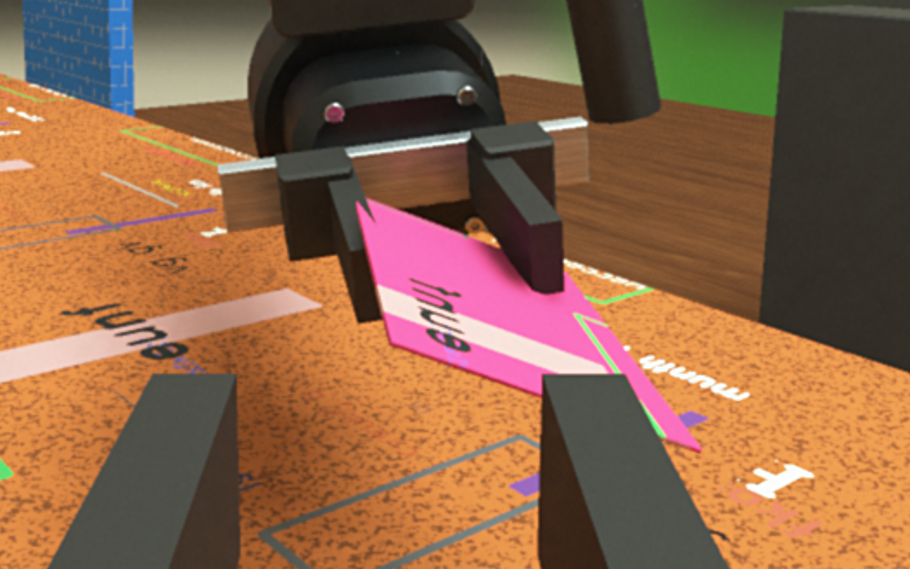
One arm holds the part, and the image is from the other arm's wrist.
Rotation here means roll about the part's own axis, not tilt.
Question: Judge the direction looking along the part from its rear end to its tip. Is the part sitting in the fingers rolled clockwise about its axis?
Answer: No
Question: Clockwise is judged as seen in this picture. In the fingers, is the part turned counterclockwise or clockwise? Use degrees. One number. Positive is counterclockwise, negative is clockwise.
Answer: -28
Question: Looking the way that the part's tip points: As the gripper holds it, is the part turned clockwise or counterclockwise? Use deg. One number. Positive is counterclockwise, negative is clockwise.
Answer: 28
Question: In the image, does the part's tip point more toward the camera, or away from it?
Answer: Toward
